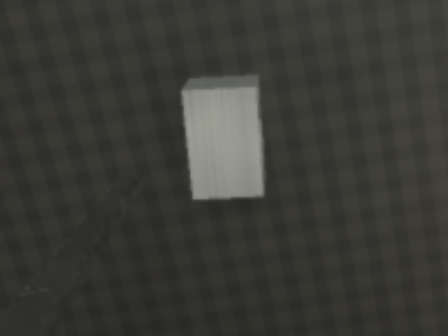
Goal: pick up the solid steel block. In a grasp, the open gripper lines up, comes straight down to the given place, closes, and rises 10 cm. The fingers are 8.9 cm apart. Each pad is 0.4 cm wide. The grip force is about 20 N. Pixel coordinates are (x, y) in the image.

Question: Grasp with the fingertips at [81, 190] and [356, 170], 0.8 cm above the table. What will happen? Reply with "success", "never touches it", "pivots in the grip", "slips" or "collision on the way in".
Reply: success
